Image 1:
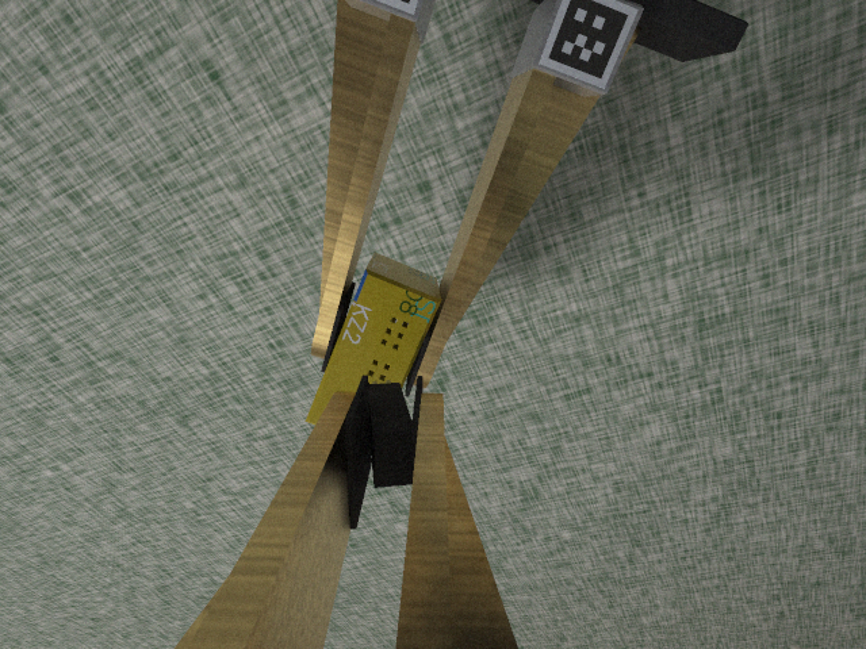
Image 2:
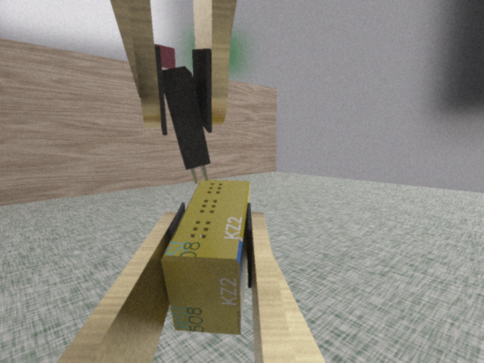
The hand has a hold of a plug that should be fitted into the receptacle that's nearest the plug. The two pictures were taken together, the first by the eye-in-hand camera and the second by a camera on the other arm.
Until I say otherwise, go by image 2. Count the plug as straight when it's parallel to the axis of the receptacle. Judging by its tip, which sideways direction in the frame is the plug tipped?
Right
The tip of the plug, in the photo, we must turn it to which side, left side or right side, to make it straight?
left
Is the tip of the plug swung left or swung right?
It's swung right.
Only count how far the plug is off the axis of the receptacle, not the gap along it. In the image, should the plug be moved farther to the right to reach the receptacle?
Yes
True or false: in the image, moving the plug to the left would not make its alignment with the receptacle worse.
False
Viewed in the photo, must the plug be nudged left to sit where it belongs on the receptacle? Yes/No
No
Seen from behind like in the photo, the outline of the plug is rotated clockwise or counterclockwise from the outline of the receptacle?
counterclockwise
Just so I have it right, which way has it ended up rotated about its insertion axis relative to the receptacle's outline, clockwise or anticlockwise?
Anticlockwise
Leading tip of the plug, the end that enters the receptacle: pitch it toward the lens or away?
Toward the lens
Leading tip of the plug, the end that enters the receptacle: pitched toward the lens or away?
Away
